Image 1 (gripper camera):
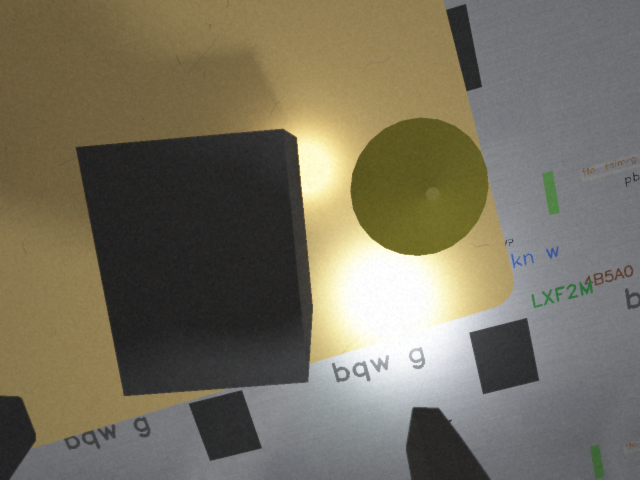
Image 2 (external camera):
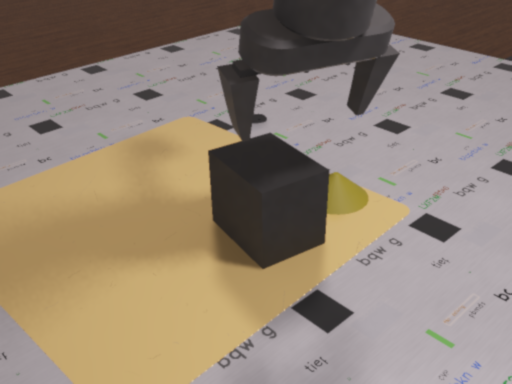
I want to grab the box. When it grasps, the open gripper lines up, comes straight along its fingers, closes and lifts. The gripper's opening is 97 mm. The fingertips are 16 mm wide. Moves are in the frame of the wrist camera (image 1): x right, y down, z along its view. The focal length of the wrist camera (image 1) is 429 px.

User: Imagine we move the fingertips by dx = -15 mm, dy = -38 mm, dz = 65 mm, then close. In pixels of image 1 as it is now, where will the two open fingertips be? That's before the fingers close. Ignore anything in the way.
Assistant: [101, 256] and [339, 263]

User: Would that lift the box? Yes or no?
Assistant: Yes
